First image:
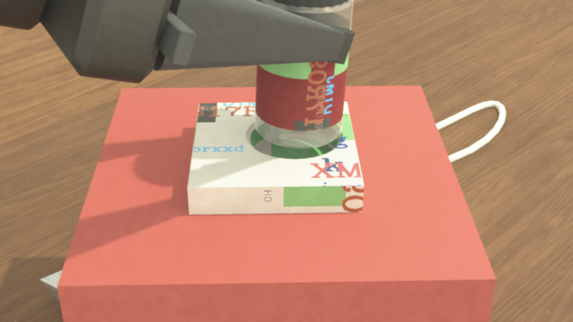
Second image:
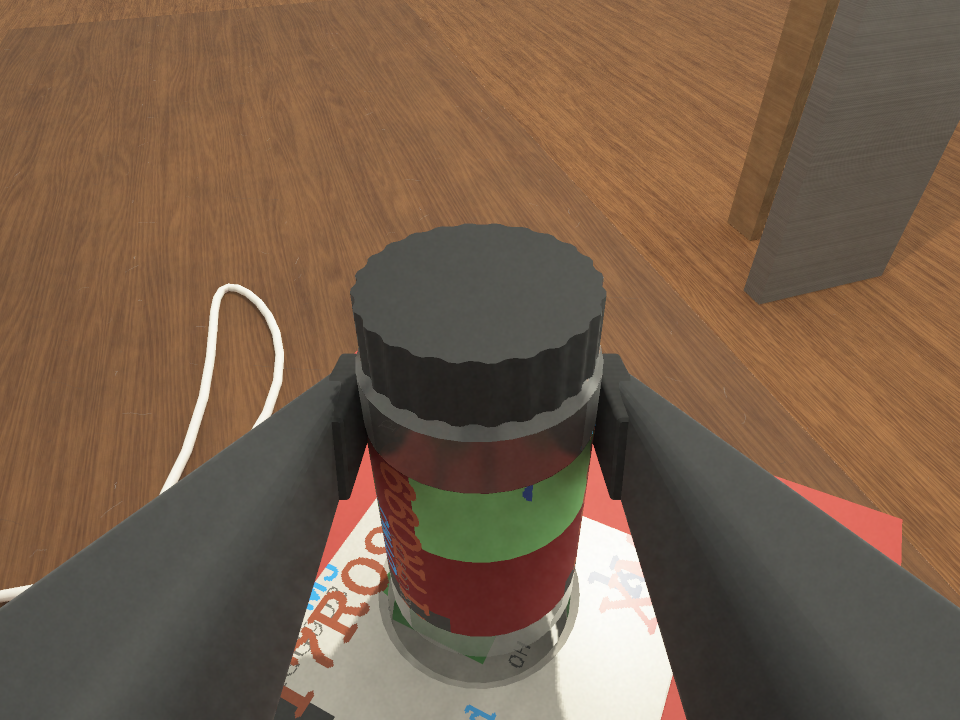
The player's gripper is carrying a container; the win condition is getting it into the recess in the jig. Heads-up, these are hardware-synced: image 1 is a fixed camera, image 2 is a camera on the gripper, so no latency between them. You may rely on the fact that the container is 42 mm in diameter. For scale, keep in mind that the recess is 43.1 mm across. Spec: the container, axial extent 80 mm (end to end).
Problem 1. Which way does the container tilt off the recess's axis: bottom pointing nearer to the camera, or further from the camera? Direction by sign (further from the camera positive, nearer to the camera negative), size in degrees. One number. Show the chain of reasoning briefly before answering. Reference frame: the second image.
If it were straight, the container would be seen about 29° from end-on
It's seen about 33° from end-on
Its top leans 33 - 29 = 4° further from the camera, so its bottom points nearer to the camera
Final answer: -4

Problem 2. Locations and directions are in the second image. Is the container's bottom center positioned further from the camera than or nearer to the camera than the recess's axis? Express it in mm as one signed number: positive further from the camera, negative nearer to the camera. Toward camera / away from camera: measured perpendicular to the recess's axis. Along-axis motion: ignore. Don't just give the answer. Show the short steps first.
The second image: bottom at (482, 572), recess at (479, 584)
The first image: bottom at (298, 130), recess at (294, 134)
Let g be the gap along the axis, d the offset away from the second image's camera, and s the offset to the right in the second image
s ≈ 0.8 mm
In the second image it looks 2.6 mm out along the axis: 0.48 g + 0.88 d = 2.6
In the first image it looks 2.1 mm out along the axis: 0.87 g + 0.23 d - 0.43 s = 2.1
Solving: g = 2.4 mm, d = 1.7 mm
Final answer: 1.7

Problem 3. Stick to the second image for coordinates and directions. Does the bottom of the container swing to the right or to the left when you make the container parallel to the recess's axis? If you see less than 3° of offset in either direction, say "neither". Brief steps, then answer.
Bottom at (482, 572)
50 mm back along its center line: (480, 420)
If it were straight, that would be at (482, 431)
The difference has a component of 2.2 px to the left
At about 5.41 px/mm, that's 2.2 / 5.41 = 0.4 mm
Its top leans asin(0.4 / 50) = 0° that way
Final answer: neither
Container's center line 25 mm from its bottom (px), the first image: (301, 82)
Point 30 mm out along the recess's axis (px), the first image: (294, 78)
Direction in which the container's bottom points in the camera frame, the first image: [-0.05, 0.87, 0.48]
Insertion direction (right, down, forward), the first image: [0.00, 0.86, 0.51]
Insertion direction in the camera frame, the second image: [0.00, 0.74, 0.68]
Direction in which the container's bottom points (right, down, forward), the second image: [0.01, 0.77, 0.63]
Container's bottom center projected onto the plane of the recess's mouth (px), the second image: (482, 578)
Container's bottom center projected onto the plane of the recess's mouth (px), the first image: (297, 134)

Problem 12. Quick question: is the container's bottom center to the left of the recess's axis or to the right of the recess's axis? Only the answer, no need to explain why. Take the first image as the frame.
Right
